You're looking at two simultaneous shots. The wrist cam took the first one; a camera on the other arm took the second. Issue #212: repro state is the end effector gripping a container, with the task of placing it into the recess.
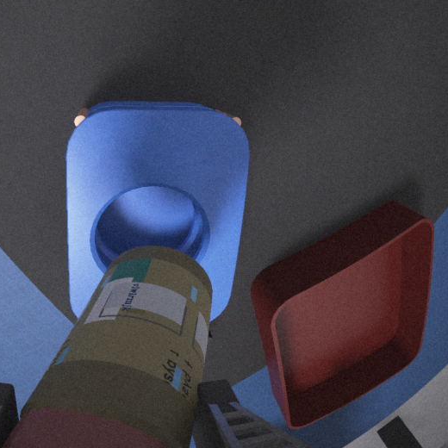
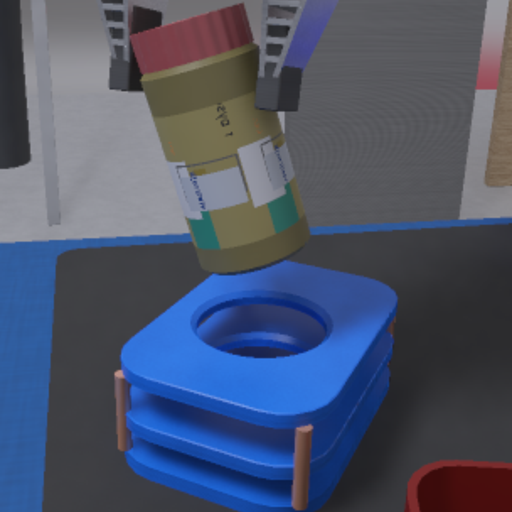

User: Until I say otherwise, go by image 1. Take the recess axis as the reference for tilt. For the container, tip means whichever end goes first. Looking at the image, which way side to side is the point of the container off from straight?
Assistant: Right
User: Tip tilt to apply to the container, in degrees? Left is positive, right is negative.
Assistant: +18°
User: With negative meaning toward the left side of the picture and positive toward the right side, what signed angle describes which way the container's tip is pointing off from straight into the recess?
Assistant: +18°
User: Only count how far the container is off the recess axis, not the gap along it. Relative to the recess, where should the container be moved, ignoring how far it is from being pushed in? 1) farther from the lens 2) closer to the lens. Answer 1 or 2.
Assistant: 2
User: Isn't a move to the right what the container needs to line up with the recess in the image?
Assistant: Yes
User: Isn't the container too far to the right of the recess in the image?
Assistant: No
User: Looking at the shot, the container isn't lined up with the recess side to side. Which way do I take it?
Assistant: Right
